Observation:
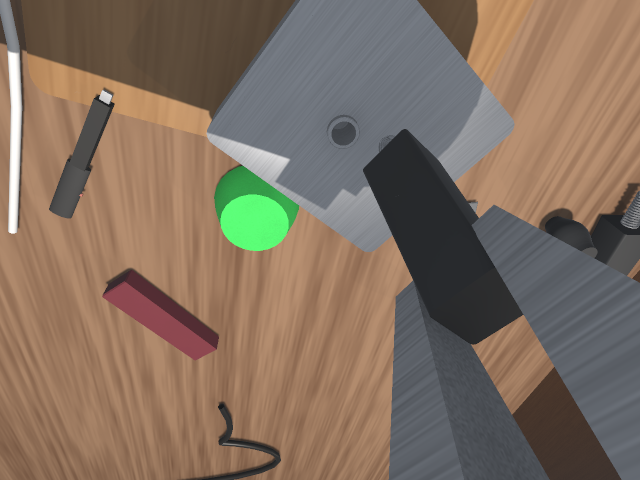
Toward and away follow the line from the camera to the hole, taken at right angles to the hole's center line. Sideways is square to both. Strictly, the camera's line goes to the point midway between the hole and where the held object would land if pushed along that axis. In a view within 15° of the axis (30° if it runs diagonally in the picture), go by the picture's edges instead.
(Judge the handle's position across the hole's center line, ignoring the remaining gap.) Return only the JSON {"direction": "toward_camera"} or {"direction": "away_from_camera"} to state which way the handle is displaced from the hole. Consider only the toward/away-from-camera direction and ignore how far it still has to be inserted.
{"direction": "away_from_camera"}

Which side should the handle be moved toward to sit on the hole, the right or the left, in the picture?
left

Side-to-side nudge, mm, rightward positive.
-15.4 mm
